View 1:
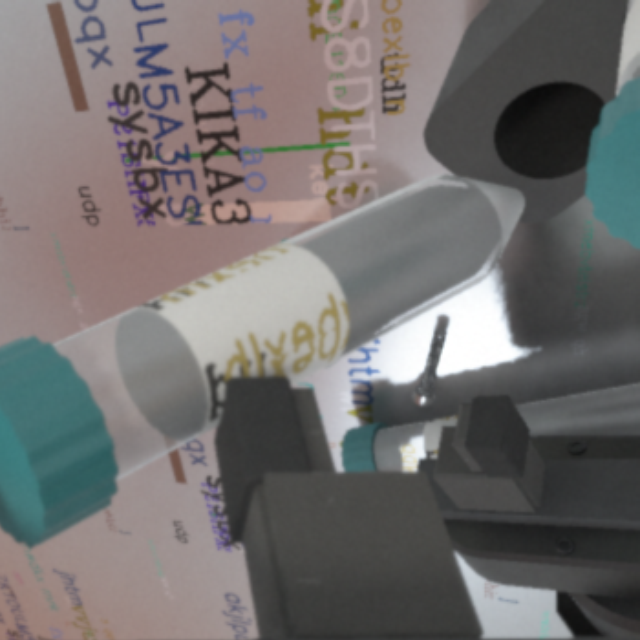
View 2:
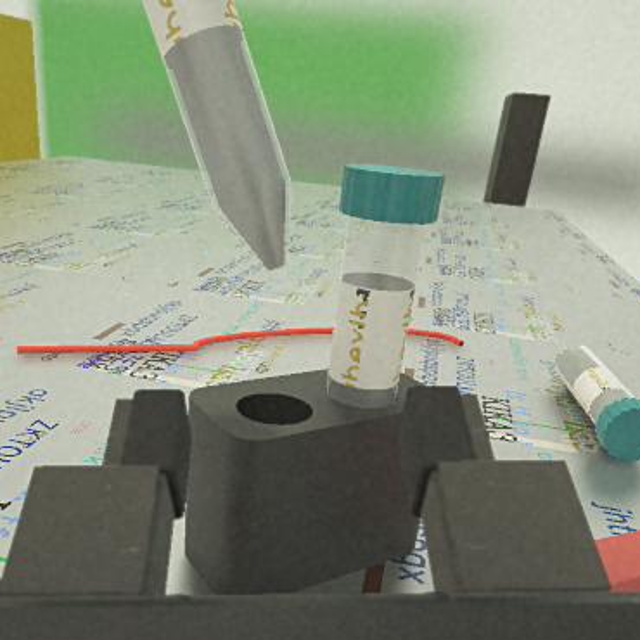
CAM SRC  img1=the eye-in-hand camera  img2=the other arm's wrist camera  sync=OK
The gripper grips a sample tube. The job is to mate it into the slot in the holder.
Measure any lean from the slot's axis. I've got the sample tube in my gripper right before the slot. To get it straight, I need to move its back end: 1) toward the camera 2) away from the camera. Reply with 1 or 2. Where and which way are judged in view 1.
2
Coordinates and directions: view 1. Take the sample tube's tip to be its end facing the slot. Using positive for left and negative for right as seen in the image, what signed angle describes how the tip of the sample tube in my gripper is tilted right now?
-28°
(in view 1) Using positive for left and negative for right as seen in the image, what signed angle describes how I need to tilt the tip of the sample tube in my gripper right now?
28°
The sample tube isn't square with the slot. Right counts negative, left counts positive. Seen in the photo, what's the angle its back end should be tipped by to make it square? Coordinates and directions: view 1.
-28°
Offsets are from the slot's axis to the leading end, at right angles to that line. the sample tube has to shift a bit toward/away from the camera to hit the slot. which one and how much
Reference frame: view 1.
away, 3.8 mm
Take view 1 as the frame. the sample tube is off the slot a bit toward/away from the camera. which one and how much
toward, 3.8 mm
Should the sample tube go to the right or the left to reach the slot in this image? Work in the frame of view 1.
The right
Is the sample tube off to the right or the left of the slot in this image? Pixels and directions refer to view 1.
The left
